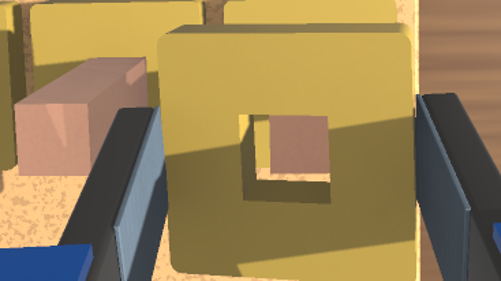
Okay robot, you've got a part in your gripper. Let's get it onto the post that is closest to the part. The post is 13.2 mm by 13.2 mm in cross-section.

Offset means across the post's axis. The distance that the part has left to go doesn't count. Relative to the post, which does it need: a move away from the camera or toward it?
away
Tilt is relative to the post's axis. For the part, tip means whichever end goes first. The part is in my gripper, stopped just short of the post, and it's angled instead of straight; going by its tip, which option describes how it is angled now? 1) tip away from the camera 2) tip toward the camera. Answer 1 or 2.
2
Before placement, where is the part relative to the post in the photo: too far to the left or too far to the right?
It's too far to the left.
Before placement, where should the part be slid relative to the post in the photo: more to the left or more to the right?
It should be slid more to the right.
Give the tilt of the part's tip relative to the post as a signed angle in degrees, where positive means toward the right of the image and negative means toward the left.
+8°
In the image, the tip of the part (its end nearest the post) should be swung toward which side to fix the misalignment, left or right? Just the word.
left
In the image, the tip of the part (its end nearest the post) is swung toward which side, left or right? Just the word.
right
